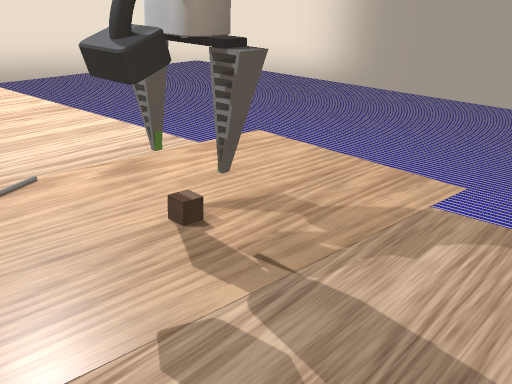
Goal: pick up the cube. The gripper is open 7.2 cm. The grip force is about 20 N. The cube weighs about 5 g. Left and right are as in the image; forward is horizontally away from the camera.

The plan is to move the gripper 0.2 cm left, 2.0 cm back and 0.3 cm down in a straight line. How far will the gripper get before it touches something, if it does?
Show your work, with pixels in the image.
Path of the gripper's tip: (188, 160) to (182, 172)
Height above the table: 4.9 cm to 4.5 cm
Nothing is in the way.
Answer: All the way
